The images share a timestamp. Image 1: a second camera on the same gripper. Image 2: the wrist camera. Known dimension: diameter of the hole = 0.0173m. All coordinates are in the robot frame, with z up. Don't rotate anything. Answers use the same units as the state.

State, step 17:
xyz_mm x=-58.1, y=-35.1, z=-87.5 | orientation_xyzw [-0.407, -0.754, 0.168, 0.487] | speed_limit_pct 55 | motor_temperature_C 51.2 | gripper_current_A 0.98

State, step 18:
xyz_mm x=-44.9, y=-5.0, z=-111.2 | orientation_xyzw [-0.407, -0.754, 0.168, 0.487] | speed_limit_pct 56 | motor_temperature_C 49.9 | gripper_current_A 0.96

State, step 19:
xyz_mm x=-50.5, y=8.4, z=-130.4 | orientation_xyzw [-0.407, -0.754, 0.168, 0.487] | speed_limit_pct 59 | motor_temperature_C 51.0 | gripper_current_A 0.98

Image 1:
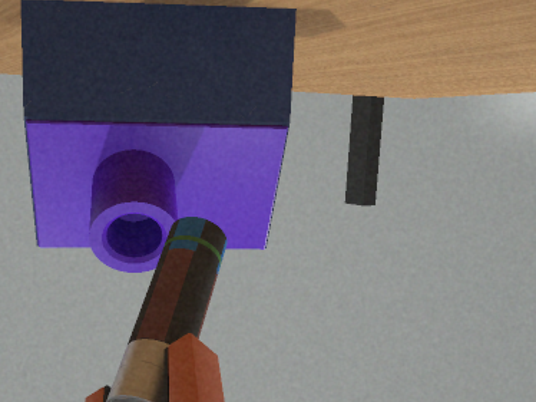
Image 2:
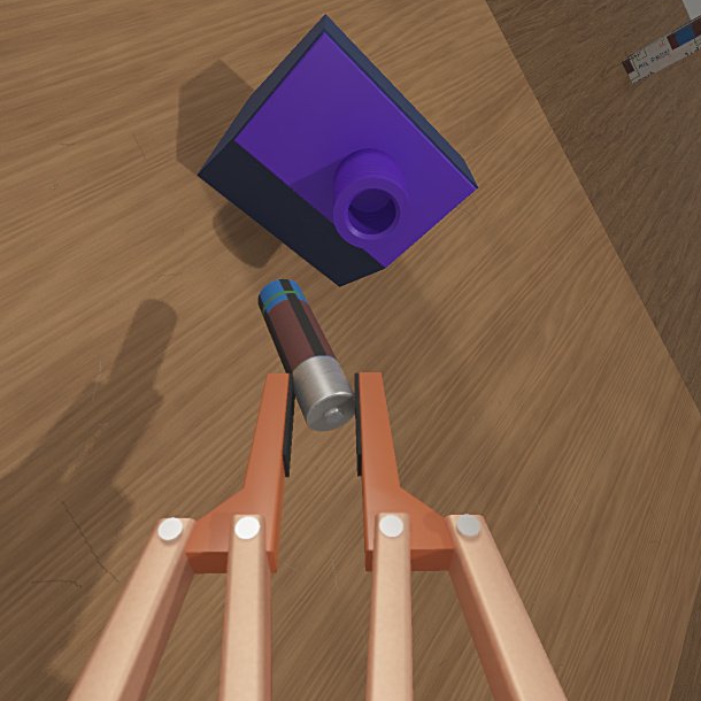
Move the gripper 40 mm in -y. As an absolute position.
x=-50.5, y=-31.6, z=-130.4
